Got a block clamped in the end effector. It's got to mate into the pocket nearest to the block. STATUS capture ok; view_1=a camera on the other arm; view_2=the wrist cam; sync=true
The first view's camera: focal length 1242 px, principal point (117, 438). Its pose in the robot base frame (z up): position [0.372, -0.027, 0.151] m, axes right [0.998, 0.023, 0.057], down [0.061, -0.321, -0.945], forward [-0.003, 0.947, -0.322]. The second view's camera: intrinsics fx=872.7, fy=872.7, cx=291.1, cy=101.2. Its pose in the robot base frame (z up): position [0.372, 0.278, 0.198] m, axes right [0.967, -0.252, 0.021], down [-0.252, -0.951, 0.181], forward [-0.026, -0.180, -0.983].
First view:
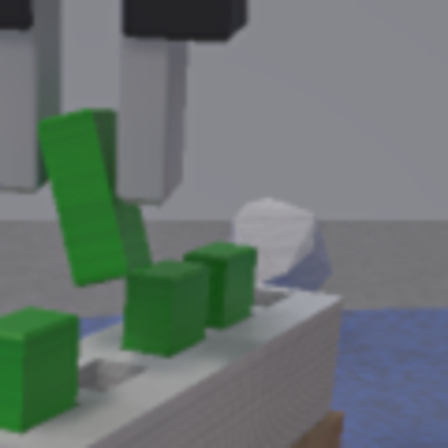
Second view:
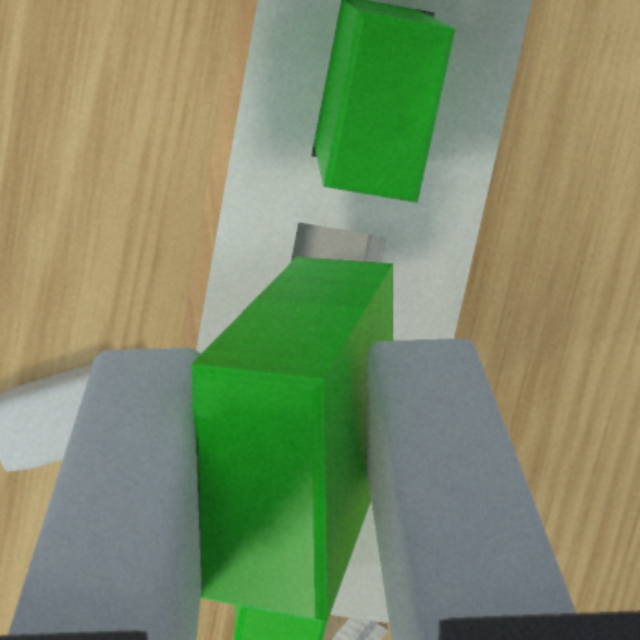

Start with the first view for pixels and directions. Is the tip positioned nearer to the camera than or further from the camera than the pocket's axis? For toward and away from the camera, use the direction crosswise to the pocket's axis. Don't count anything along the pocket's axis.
further

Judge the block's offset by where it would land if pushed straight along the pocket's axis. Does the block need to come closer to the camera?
Yes.

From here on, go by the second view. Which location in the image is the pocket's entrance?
(328, 304)

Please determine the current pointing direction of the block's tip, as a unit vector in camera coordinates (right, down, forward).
[0.29, -0.12, 0.95]

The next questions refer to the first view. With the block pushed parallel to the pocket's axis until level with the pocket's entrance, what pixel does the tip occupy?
(110, 370)

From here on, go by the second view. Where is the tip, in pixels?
(346, 344)

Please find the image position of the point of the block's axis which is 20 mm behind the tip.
(300, 421)

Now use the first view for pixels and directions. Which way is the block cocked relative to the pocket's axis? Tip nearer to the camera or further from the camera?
nearer

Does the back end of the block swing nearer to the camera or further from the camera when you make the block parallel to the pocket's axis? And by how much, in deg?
nearer, 8°

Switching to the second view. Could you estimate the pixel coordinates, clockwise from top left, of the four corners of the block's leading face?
(305, 261), (387, 267), (387, 427), (307, 417)

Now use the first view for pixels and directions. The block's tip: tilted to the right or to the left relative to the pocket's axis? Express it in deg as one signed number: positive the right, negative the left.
+16

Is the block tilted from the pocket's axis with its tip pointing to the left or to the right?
right

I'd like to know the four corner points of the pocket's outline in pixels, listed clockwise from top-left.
(48, 381), (98, 358), (151, 368), (103, 392)

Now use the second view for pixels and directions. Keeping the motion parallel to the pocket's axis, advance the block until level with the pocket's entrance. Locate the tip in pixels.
(334, 280)

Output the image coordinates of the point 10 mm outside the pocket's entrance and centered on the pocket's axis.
(332, 334)

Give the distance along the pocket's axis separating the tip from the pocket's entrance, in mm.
20.3 mm

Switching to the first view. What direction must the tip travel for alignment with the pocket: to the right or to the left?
left

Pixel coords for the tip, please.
(115, 277)

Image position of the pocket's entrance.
(101, 374)

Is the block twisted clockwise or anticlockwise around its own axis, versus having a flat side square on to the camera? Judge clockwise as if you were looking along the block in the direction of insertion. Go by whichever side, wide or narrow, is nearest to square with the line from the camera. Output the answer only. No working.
clockwise

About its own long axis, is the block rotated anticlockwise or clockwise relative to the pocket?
anticlockwise

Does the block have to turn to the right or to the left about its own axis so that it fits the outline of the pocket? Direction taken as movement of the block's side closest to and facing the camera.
left

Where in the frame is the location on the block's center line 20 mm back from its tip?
(93, 182)

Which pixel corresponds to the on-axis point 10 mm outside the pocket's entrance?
(103, 328)

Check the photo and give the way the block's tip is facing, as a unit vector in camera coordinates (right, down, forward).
[0.22, 0.96, 0.18]
